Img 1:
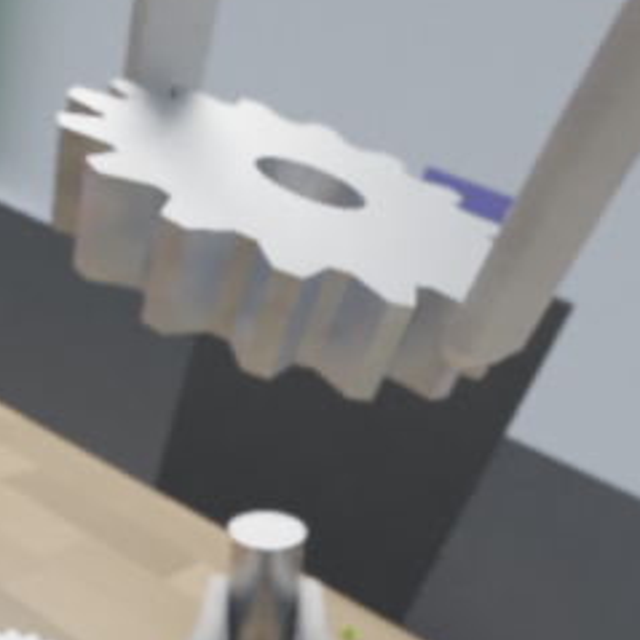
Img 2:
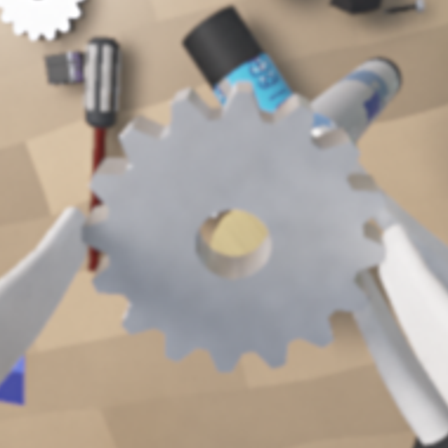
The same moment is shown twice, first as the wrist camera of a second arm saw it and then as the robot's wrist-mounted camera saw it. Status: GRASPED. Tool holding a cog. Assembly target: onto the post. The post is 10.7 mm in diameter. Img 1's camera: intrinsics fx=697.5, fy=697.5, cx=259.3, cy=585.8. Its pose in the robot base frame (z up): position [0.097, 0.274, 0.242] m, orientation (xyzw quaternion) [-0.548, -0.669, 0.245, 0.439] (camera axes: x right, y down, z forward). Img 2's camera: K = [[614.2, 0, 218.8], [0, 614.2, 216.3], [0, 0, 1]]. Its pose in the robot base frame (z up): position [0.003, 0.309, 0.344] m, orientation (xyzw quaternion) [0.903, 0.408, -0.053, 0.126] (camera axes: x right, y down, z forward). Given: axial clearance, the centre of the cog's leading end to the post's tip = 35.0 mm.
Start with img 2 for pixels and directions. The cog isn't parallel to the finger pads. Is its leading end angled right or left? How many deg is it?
0°
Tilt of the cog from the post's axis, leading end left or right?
Left
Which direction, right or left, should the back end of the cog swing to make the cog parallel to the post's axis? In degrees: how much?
21° left
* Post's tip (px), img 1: (267, 530)
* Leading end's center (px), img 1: (283, 267)
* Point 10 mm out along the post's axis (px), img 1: (270, 465)
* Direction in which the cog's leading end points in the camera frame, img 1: [-0.29, 0.66, 0.69]
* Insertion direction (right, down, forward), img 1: [-0.04, 0.85, 0.52]
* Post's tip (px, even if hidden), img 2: (286, 168)
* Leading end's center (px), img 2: (234, 223)
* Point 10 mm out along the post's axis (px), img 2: (273, 181)
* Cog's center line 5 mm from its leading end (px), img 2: (233, 234)
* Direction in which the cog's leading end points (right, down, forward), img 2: [0.04, -0.37, 0.93]
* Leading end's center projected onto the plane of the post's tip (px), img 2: (289, 170)
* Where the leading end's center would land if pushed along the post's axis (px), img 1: (268, 531)
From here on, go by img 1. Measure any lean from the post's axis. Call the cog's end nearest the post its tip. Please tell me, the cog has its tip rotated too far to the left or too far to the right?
Too far to the left.
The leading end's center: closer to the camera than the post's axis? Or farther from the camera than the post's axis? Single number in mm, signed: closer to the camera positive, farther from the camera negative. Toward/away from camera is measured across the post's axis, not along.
1
